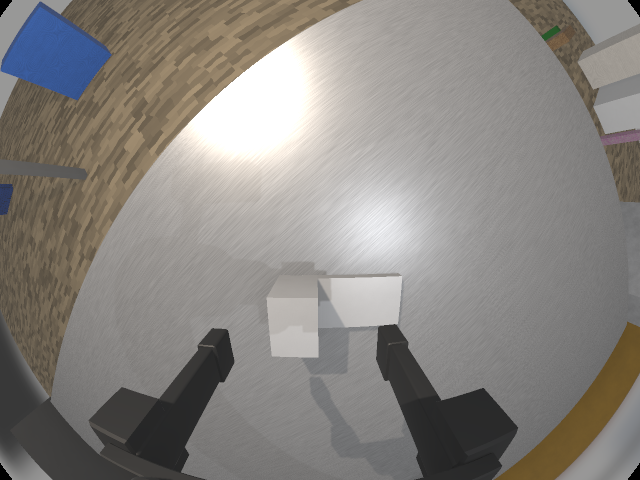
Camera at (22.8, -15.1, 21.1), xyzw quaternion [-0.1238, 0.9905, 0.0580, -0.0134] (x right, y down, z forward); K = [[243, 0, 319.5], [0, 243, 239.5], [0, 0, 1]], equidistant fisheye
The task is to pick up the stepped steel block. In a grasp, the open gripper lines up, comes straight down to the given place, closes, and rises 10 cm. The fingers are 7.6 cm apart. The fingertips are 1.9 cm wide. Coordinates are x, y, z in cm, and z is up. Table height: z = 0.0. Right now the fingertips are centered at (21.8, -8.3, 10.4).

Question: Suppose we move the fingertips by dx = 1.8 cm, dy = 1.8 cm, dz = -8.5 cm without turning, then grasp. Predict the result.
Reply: It's held firmly, and lifts cleanly.

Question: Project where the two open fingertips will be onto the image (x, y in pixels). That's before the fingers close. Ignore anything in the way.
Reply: (240, 307) and (327, 305)

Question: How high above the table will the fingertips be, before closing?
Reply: 1.9 cm
